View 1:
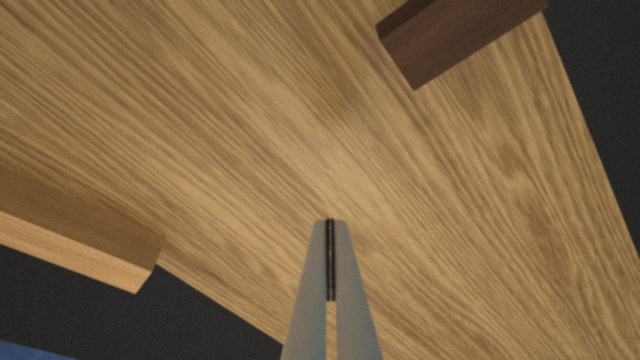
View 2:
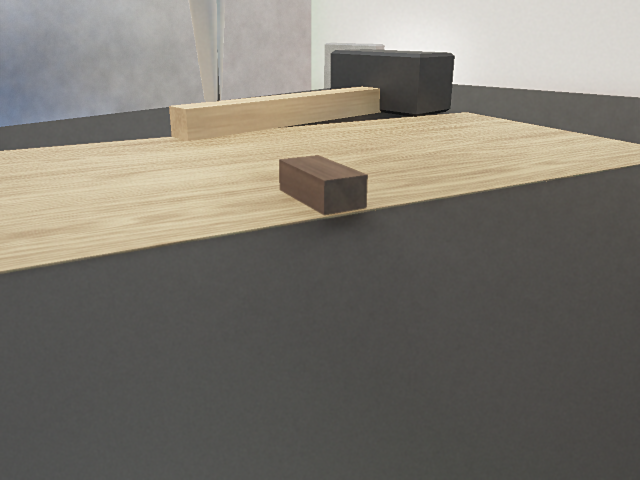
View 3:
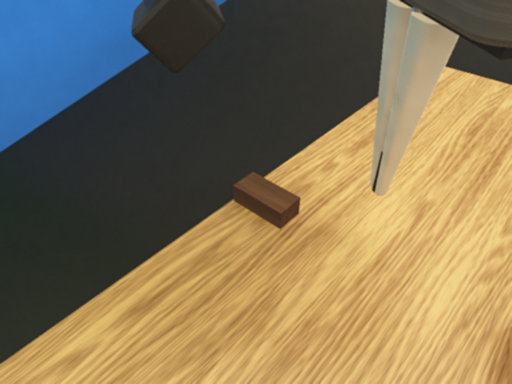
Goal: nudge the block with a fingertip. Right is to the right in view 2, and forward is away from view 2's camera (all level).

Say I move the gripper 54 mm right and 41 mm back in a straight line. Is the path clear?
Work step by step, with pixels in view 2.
Path of the gripper's tip: (213, 100) to (316, 112)
Height above the table: 38 mm to 38 mm
Nothing is in the way.
Answer: Yes
